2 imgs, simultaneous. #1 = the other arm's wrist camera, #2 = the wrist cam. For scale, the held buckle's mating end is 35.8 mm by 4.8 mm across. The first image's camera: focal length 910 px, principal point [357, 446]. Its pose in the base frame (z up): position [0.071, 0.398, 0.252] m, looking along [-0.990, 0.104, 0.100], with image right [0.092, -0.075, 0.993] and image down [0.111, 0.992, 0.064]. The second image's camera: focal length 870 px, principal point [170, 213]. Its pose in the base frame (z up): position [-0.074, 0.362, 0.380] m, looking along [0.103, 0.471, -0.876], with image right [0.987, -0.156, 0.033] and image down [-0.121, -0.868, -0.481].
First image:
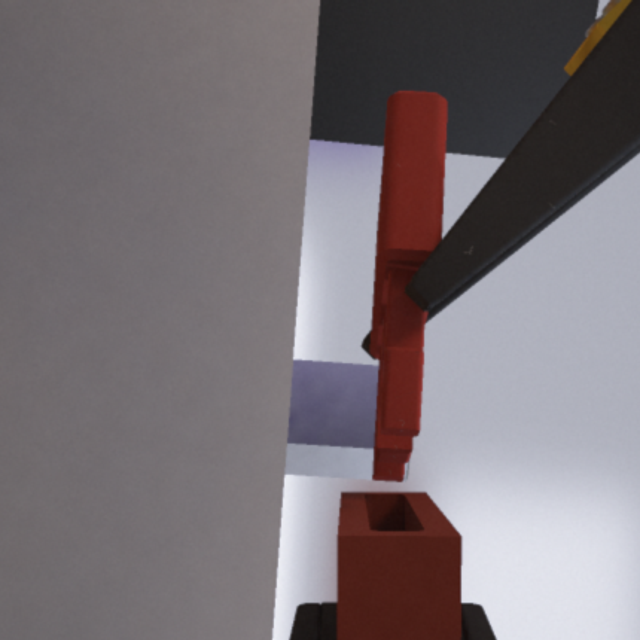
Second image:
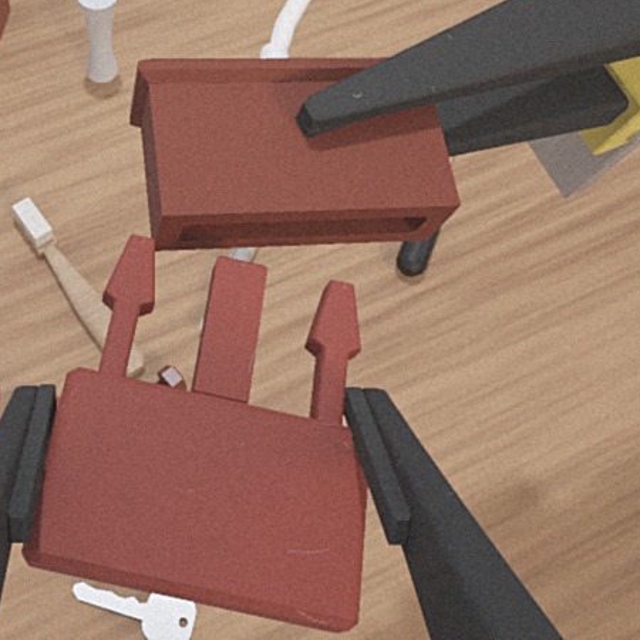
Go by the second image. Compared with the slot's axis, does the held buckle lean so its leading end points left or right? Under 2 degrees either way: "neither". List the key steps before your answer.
Leading end at [240, 266]
30 mm back along its center line: [205, 478]
If it were straight, that would be at [270, 485]
The difference has a component of 61.0 px left
At about 7.93 px/mm, that's 61.0 / 7.93 = 7.7 mm
Its tail end leans asin(7.7 / 30) = 15° that way, so its leading end points right
Answer: right
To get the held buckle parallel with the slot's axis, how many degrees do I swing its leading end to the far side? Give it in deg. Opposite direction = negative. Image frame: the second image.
-8
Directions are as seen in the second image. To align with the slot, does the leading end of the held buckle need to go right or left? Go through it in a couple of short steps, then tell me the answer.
Leading end at [240, 266], slot at [304, 228]
Gap along the axis ≈ 5.8 mm
Pushed straight in, it lands at [234, 229]
Its miss has a component of 68.3 px left
Scale that way ≈ 6.9 px/mm
Offset = 68.3 / 6.9 = 9.9 mm
Answer: right
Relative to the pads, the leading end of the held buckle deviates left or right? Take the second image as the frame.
right
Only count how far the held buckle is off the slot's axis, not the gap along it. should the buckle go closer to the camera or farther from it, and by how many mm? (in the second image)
farther from the camera, 3.9 mm
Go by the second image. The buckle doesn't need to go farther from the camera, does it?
Yes, it does.
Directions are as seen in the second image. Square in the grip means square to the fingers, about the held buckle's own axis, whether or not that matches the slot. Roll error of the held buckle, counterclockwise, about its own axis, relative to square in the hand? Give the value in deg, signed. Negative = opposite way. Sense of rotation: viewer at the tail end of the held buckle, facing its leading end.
-7
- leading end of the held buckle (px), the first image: [393, 458]
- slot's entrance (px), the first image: [390, 509]
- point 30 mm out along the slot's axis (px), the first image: [391, 268]
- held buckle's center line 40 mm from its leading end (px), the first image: [406, 193]
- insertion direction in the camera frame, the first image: [0.00, 1.00, 0.05]
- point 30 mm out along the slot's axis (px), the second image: [340, 434]
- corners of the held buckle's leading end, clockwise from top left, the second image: [130, 233], [355, 284], [345, 298], [127, 248]
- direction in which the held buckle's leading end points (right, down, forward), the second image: [0.18, -0.85, 0.49]
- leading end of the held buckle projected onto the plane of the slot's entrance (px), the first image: [393, 500]
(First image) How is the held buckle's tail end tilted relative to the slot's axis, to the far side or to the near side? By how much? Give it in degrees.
far side, 17 degrees
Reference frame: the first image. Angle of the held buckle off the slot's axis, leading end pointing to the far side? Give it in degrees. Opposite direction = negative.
-17
